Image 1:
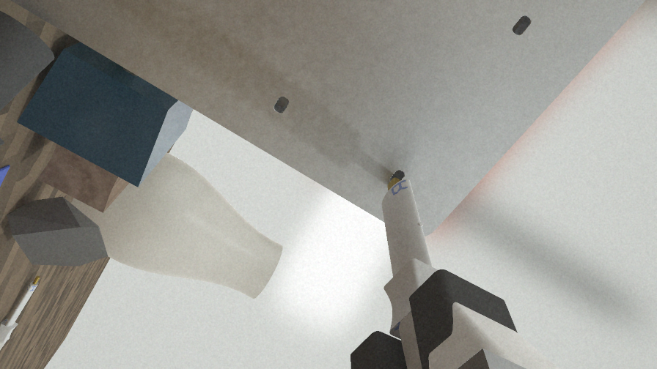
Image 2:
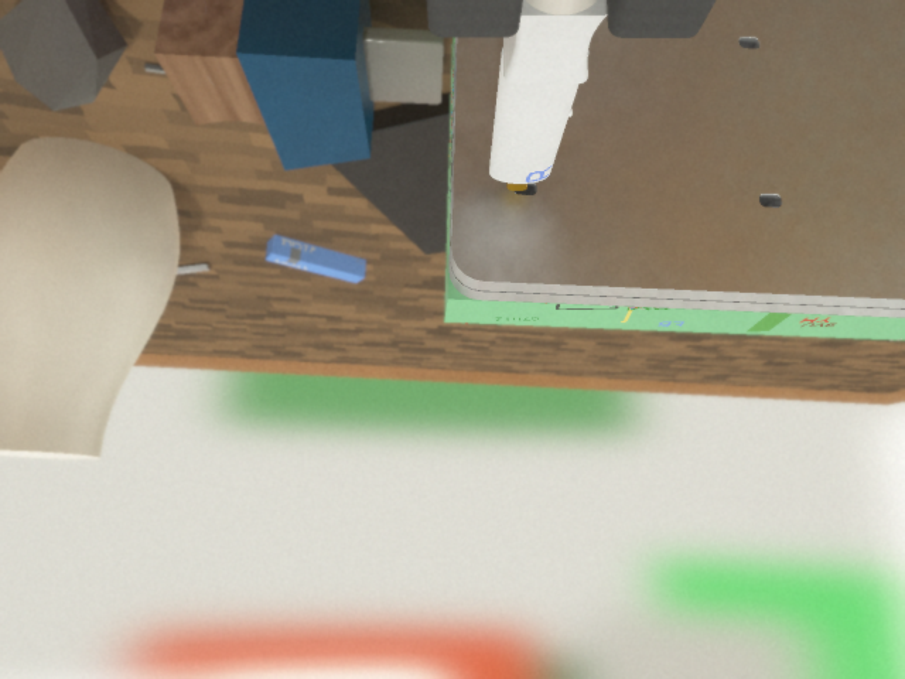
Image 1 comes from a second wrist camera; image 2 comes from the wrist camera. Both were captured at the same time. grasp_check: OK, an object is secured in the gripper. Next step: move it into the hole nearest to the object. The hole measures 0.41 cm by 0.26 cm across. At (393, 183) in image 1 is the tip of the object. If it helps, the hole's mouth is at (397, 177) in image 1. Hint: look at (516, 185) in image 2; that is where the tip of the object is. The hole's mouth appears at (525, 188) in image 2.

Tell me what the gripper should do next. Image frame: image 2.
Swing the object's rear end 2° right and 6° farther from the camera, pivoting on its tip. Move the object 2 mm right. Then push it straight in.

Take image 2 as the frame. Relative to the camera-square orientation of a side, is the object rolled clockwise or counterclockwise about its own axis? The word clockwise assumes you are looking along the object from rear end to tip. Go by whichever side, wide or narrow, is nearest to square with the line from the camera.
counterclockwise
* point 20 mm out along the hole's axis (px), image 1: (405, 217)
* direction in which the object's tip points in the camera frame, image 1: [0.00, -0.55, 0.84]
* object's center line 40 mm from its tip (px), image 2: (550, 26)
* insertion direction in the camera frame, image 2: [-0.06, 0.27, 0.96]
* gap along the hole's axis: 1 mm
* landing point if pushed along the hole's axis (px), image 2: (516, 187)
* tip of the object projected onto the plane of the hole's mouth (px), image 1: (393, 182)
